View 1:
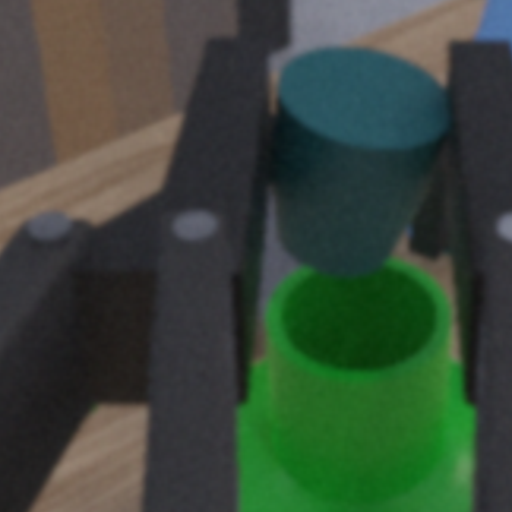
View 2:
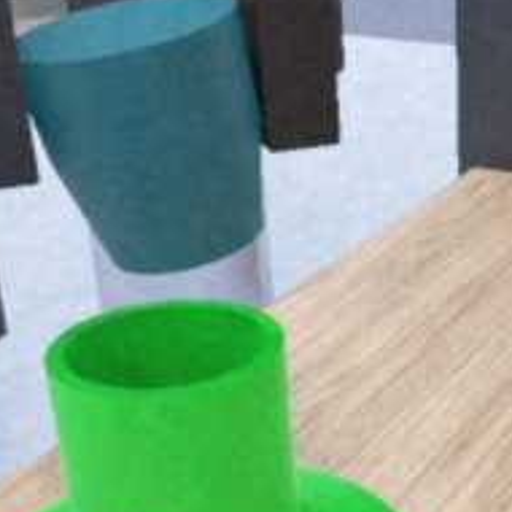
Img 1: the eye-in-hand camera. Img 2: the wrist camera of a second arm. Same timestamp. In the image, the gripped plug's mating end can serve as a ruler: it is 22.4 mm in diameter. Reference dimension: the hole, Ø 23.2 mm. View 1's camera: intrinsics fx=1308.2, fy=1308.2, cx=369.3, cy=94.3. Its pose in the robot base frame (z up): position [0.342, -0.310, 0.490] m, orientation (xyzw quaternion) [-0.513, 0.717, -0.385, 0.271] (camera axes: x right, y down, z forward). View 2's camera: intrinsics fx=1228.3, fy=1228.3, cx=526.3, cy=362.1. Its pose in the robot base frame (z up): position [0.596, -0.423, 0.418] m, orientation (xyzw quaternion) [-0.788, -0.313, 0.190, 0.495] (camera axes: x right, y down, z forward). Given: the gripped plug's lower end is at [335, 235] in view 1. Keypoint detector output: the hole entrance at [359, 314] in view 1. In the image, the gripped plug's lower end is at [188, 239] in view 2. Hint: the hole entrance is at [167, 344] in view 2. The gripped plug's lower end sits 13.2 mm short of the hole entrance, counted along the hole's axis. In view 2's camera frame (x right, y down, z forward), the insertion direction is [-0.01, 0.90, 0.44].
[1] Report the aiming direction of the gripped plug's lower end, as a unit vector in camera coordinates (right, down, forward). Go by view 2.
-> [0.14, 0.85, 0.51]
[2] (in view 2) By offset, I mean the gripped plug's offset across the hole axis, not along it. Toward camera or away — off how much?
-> 1.4 mm toward the camera.
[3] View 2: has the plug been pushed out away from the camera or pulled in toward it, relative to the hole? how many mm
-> pulled in toward the camera, 1.4 mm
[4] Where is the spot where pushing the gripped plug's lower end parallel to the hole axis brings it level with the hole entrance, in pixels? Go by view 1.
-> [336, 304]
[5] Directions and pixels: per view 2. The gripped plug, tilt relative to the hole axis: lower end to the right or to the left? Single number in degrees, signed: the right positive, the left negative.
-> 9.8
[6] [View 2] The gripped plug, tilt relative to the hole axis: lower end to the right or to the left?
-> Right
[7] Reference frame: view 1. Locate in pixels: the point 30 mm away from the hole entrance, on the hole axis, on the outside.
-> [359, 148]
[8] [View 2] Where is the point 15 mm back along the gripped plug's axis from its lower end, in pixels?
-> [148, 112]
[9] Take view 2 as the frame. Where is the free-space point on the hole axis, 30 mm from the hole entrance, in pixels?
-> [134, 89]
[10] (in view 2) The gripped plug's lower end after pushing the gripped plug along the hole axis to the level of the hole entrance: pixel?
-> [200, 345]
